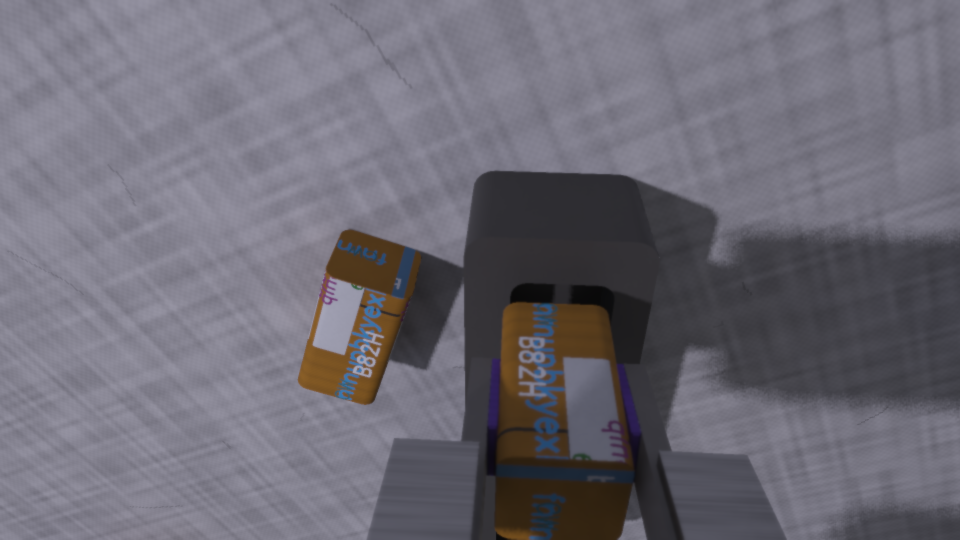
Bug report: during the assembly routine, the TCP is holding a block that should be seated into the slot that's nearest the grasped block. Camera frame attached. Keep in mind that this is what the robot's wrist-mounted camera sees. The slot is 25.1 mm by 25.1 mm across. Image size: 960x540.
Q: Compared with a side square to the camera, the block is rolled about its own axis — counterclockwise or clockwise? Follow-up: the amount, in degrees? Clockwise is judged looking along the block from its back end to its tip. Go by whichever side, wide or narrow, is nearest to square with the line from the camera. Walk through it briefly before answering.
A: Across its tip, its midline runs from (502, 341) to (604, 345)
Square to the camera, that would run from (502, 345) to (604, 341)
So it's rolled about 6° clockwise
Answer: Clockwise, 6°
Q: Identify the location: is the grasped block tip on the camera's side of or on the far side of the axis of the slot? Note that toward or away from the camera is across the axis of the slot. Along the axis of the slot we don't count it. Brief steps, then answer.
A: Tip at (552, 343), slot at (559, 325)
Gap along the axis ≈ 8.7 mm
Pushed straight in, it lands at (551, 320)
Its miss has a component of 5.1 px towards the camera
Scale that way ≈ 3.11 px/mm
Offset = 5.1 / 3.11 = 1.6 mm
Answer: Camera's side
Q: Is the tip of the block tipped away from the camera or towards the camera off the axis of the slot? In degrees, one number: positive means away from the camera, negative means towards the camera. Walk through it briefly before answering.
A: If it were straight, the block would be seen about 41° from end-on
It's seen about 41° from end-on
Its back end leans 41 - 41 = 0°
Answer: 0
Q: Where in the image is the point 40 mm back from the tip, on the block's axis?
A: (560, 485)
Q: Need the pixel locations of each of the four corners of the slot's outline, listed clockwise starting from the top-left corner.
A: (510, 282), (616, 286), (604, 364), (507, 360)
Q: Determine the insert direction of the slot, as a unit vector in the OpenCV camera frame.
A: [0.06, -0.57, 0.82]
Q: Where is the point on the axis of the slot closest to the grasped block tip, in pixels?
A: (561, 348)
